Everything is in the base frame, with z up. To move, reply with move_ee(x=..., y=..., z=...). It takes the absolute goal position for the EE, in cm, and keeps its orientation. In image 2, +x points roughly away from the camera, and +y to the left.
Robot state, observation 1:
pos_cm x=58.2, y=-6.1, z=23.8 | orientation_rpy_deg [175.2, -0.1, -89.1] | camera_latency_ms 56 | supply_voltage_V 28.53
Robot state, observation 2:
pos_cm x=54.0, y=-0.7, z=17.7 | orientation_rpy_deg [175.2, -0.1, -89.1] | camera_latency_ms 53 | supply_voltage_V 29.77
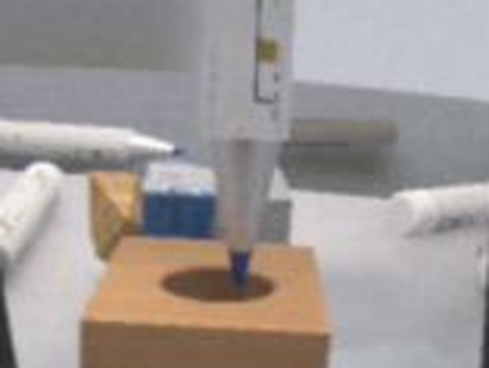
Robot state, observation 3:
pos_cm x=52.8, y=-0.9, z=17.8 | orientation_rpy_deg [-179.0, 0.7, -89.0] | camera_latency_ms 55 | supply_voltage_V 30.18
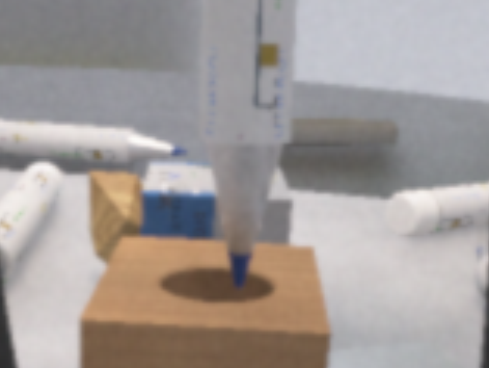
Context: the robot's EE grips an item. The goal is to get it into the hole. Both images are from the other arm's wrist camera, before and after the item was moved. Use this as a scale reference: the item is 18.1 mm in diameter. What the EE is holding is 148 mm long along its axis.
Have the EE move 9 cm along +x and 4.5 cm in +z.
move_ee(x=61.8, y=-0.9, z=22.3)
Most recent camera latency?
55 ms
